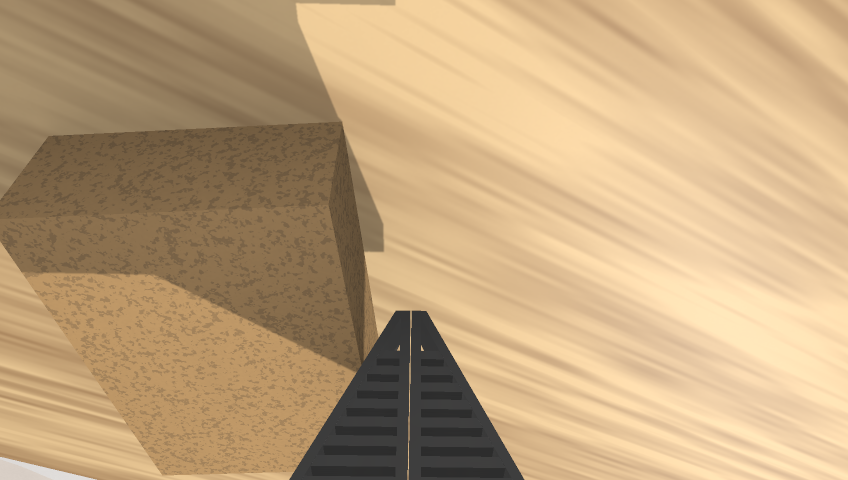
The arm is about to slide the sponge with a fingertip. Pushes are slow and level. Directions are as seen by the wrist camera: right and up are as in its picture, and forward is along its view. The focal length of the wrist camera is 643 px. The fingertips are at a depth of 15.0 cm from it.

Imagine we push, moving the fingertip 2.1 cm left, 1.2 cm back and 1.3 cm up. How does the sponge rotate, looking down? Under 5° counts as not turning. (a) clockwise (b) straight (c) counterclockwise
c

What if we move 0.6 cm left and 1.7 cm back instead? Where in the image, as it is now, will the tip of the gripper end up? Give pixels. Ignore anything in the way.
(378, 333)

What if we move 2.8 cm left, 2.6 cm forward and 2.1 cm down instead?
(310, 385)
